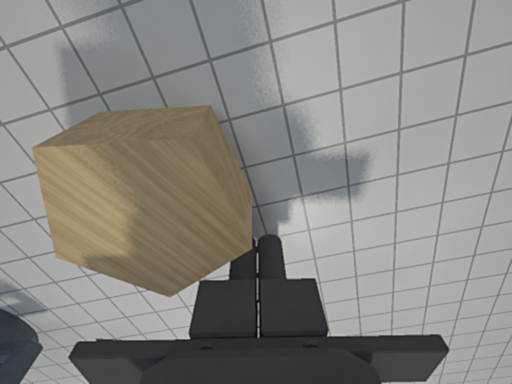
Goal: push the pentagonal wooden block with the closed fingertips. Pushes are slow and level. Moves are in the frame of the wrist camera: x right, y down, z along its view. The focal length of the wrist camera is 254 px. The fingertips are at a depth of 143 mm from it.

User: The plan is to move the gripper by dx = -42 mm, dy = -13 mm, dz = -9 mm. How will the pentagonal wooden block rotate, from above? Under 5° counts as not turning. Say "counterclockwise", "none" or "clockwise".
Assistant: clockwise

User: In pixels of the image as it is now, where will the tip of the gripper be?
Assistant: (178, 225)

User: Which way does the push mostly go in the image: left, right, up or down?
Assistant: left

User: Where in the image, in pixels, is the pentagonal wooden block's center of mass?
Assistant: (160, 198)
